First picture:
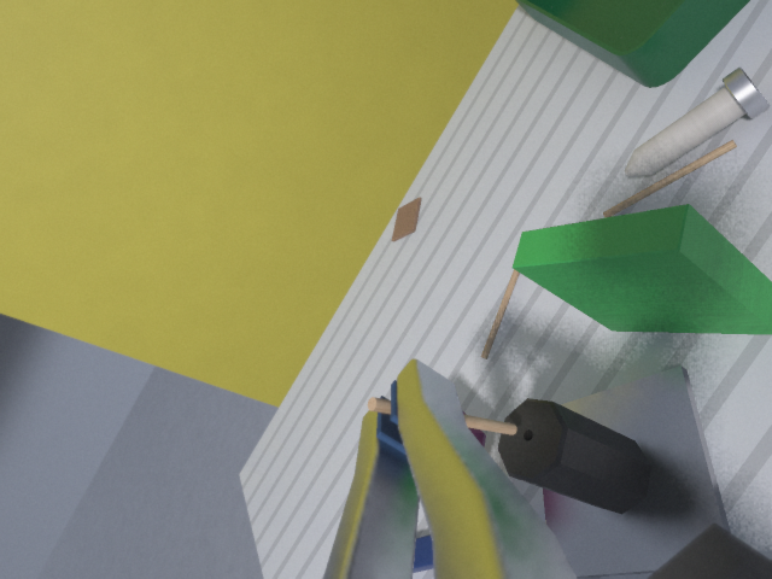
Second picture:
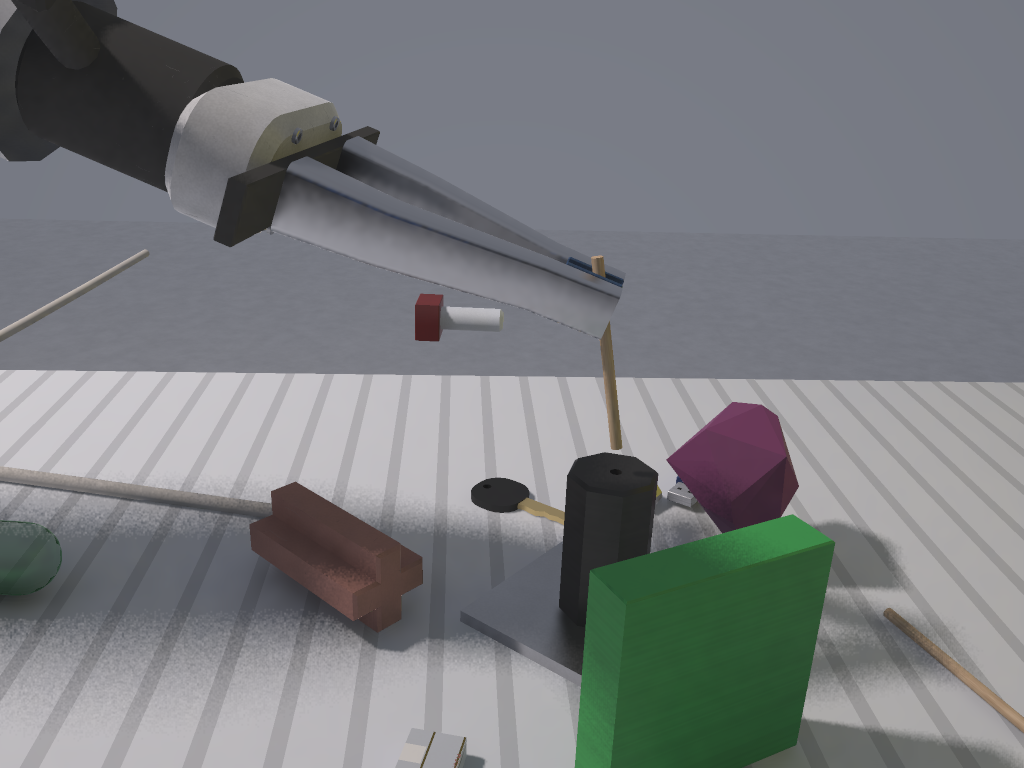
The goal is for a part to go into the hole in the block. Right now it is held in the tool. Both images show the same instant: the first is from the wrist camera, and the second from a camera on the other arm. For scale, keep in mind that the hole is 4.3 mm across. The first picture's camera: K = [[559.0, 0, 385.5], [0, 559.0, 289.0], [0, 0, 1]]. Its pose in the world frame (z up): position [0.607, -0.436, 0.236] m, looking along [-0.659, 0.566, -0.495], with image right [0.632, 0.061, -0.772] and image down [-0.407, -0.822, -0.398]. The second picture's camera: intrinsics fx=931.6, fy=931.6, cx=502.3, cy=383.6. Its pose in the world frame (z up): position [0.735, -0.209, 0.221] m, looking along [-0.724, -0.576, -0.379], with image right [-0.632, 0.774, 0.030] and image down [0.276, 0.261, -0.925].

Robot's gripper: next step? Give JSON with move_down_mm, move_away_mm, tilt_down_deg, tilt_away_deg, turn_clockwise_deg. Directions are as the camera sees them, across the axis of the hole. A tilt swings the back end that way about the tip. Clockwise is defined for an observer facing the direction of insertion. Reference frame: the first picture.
{"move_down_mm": -0.2, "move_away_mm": 0.4, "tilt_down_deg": -8, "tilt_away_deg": 7, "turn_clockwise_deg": 0}
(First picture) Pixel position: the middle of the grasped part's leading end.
(512, 429)
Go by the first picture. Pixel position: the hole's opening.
(528, 435)
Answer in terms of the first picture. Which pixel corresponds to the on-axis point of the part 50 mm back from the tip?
(414, 411)
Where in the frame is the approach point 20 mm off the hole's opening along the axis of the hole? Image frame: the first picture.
(492, 420)
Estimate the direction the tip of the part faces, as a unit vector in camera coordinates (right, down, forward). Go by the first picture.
[0.75, 0.26, 0.61]
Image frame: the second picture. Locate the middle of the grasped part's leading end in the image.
(616, 447)
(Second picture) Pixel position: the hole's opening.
(615, 471)
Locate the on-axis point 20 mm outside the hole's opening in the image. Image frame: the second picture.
(620, 420)
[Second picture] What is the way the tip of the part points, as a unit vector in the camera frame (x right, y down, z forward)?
[0.13, 0.95, 0.30]
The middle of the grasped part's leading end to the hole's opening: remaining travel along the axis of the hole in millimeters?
9.4 mm
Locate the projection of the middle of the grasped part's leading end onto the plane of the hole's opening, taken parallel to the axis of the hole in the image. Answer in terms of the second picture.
(614, 471)
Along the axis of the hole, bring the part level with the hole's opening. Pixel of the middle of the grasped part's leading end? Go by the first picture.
(528, 436)
